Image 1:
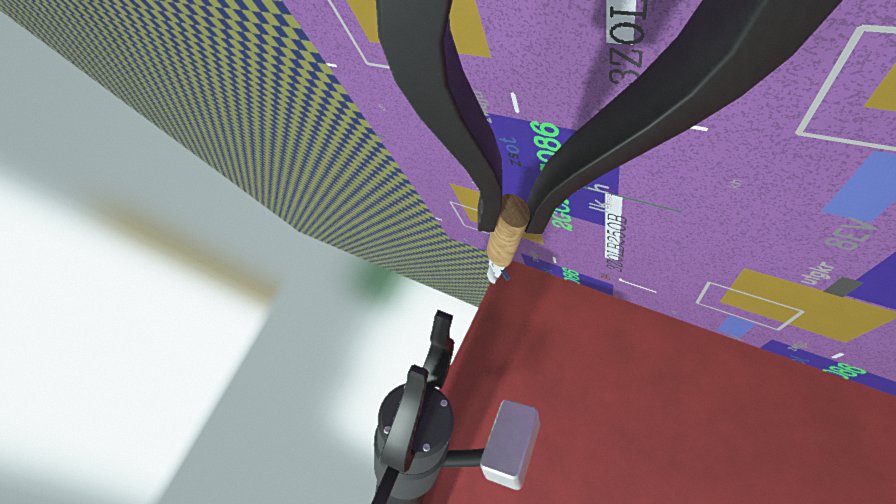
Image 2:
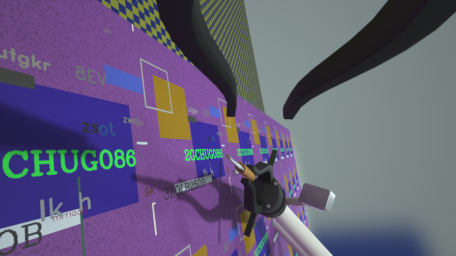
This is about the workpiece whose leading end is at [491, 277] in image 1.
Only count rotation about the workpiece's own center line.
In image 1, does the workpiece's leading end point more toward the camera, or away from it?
away

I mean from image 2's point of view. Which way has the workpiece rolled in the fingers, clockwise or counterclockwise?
clockwise
